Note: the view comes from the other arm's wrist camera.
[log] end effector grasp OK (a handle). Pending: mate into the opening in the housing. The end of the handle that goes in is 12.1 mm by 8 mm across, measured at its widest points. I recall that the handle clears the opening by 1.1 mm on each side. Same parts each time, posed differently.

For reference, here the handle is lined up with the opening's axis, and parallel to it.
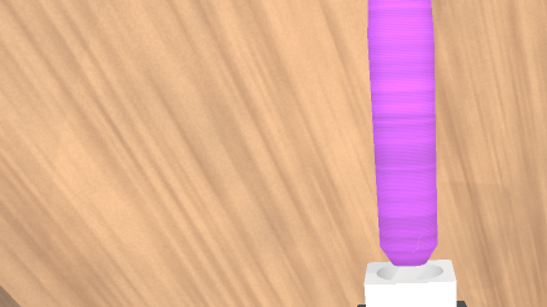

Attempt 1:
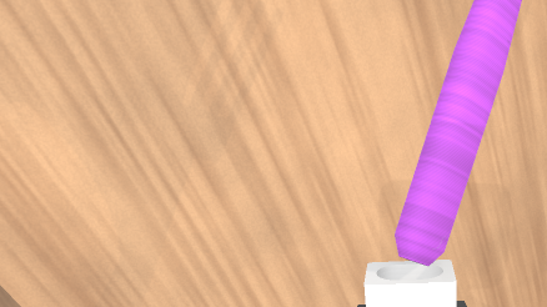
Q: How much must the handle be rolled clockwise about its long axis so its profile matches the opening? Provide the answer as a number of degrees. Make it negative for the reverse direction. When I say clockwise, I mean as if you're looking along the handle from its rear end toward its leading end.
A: 37
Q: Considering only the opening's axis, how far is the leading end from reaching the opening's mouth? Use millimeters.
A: 2.2 mm

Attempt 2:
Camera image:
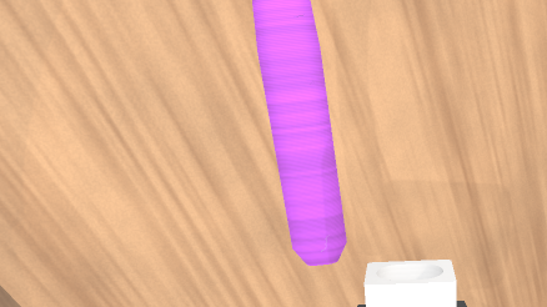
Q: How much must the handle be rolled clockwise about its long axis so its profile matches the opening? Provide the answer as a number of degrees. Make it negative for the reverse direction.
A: 2
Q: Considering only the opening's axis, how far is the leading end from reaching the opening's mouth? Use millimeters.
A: 0.5 mm

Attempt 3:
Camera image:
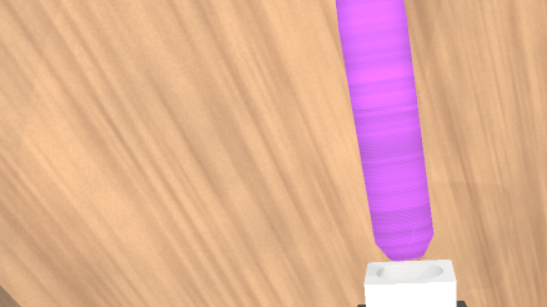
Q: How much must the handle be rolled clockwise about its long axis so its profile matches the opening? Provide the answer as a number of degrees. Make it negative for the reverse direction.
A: 0
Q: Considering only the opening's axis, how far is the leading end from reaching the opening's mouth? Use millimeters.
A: 4.3 mm

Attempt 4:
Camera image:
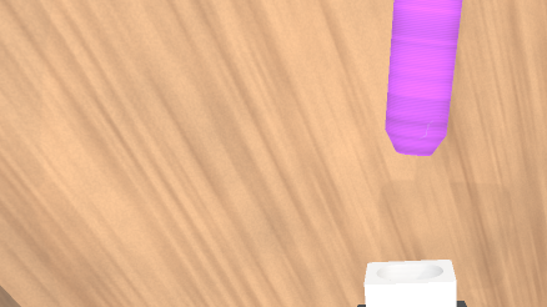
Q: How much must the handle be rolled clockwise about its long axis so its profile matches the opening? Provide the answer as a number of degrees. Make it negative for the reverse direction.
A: 1
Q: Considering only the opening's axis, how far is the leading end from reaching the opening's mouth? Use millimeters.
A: 24.4 mm

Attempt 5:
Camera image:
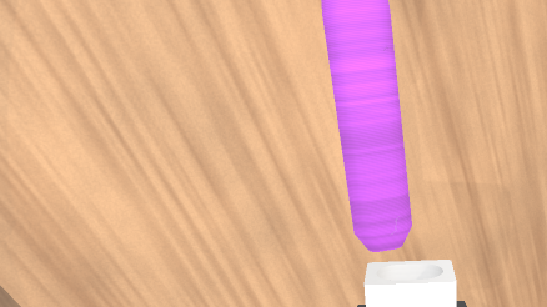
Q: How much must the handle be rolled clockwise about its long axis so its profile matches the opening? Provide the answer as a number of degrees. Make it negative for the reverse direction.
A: 13
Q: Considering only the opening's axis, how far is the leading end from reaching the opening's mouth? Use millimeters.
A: 5.8 mm

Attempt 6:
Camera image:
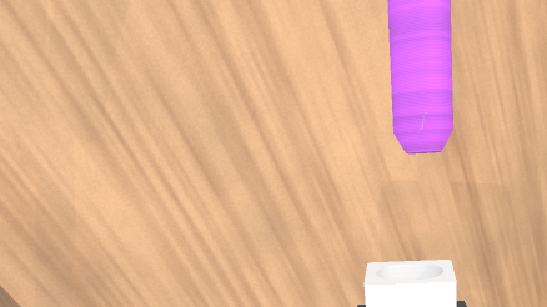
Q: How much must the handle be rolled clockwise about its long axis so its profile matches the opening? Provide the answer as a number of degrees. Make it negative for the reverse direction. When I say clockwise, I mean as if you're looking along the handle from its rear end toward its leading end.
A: -27
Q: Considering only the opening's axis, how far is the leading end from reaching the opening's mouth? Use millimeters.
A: 24.5 mm

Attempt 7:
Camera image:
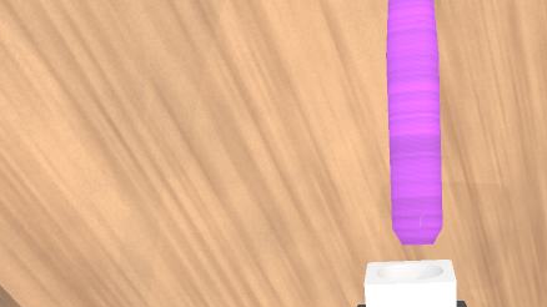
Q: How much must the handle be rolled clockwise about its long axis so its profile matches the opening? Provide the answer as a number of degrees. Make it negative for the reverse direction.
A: -17
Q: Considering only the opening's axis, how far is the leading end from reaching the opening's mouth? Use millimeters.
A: 1.2 mm
